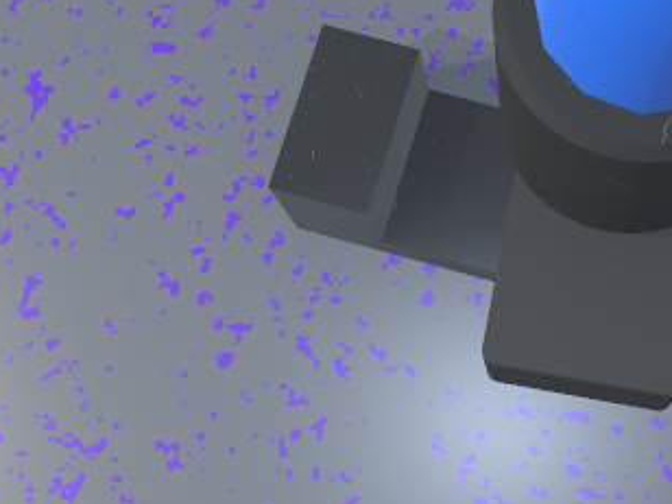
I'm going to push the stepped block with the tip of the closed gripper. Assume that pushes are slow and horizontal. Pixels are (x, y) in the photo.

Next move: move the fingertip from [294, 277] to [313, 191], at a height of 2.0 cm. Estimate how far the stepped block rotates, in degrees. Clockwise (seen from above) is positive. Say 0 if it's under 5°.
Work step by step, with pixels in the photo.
In the photo, it goes mostly up.
The center of mass is at [391, 157].
The push's line passes left of the center of mass.
Pushing up, left of the center of mass, turns it clockwise.
Answer: 17
